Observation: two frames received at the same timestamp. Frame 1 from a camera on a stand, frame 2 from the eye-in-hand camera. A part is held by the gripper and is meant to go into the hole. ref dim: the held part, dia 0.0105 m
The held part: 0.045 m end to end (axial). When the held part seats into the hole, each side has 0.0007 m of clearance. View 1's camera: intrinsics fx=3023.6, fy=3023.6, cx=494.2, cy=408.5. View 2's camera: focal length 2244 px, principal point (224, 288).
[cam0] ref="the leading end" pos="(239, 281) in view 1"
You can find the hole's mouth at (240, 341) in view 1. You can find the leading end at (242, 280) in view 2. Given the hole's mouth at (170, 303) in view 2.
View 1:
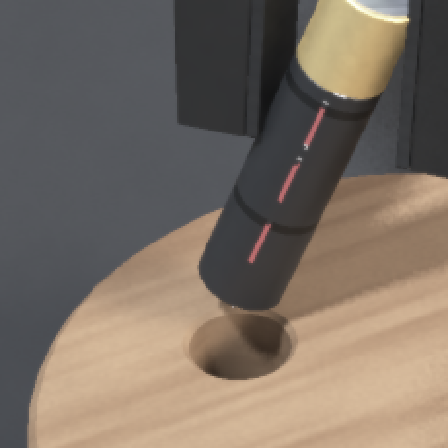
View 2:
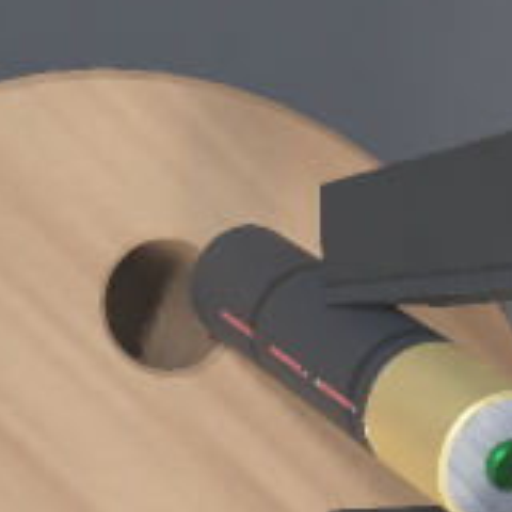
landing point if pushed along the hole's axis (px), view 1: (241, 311)
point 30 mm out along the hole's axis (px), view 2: (290, 282)
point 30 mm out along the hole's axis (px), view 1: (230, 133)
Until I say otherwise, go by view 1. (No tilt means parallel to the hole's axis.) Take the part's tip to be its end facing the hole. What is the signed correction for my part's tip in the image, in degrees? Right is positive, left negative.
22°
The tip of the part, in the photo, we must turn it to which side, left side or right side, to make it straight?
right
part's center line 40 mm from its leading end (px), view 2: (476, 441)
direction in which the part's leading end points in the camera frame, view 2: [-0.42, -0.29, 0.86]
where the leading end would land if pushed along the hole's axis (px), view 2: (225, 283)
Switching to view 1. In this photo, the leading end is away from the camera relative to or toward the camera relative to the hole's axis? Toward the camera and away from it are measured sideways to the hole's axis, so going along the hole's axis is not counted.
away
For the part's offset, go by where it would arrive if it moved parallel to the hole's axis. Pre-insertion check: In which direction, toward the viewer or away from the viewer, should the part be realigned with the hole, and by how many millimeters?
Toward the viewer, 5.4 mm
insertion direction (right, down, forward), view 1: [-0.02, 0.74, 0.67]
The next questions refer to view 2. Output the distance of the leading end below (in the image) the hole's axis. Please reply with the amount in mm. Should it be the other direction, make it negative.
-0.8
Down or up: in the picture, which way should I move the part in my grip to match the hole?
down
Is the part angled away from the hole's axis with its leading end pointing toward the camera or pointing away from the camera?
toward
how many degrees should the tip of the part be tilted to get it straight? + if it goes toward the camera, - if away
-3°
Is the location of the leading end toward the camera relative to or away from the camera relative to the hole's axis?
away
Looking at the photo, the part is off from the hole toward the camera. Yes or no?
No
